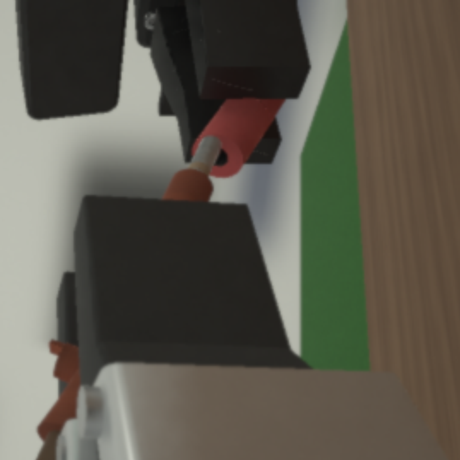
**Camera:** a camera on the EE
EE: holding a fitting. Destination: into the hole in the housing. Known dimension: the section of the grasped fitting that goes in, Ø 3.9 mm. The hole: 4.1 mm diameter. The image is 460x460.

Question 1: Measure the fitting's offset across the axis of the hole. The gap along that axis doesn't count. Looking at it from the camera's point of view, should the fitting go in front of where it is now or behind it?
behind

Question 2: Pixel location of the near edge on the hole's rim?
(222, 149)

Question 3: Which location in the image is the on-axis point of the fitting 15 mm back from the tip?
(187, 195)

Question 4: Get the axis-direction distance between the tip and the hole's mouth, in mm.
2.6 mm

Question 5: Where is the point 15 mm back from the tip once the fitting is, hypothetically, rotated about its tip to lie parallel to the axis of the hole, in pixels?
(175, 194)

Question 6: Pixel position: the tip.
(211, 144)

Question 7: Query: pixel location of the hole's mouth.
(217, 156)

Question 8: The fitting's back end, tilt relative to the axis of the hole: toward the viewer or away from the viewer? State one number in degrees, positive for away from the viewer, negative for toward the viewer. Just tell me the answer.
-4

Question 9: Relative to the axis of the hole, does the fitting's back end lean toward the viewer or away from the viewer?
toward

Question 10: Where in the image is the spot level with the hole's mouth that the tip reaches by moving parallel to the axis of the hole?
(217, 135)

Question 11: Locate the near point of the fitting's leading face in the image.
(216, 136)
